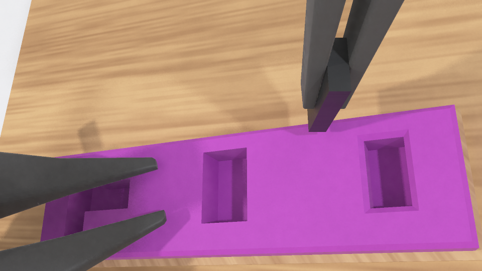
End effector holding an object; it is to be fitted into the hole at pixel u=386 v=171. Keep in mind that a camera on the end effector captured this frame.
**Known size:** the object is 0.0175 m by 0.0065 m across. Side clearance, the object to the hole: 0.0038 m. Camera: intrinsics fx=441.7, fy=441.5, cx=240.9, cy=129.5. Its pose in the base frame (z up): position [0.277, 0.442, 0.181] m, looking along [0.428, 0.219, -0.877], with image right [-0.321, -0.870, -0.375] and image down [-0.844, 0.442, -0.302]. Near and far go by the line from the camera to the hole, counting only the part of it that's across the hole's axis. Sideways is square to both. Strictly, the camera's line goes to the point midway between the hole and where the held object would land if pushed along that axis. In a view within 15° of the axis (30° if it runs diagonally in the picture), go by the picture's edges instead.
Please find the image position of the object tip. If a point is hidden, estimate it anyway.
(315, 109)
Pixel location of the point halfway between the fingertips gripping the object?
(322, 97)
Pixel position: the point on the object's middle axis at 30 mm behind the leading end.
(332, 76)
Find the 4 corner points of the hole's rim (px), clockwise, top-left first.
(362, 139), (403, 135), (412, 205), (369, 207)
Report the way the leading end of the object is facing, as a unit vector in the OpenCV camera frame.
[-0.01, 0.31, 0.95]
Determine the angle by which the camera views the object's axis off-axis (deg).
23 degrees
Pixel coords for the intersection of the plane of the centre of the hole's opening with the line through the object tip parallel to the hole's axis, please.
(319, 115)
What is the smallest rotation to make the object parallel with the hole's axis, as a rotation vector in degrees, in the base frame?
[-21, 9, 0]
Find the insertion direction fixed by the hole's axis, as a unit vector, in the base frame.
[0.00, 0.00, -1.00]
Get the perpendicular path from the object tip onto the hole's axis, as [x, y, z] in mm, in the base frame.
[-30.5, -12.8, 0.0]
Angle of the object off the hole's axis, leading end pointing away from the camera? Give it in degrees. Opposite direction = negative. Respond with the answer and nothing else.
+10
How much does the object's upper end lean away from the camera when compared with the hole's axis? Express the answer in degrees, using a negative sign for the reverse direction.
-10
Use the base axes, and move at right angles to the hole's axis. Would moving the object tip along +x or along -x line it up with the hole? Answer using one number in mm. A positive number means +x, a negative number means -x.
-30.5
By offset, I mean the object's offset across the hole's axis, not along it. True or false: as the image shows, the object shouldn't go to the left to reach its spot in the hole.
True
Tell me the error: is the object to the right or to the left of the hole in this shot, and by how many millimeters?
To the left, 11.4 millimeters
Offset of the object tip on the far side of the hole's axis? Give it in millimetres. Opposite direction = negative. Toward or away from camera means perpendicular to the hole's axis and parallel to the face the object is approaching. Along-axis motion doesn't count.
+31.1
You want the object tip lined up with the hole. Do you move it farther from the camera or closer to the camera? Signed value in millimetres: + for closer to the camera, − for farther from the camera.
+31.1
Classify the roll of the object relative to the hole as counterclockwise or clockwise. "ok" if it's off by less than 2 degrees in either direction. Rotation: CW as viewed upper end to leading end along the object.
ok
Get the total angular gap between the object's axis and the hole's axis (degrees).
23 degrees
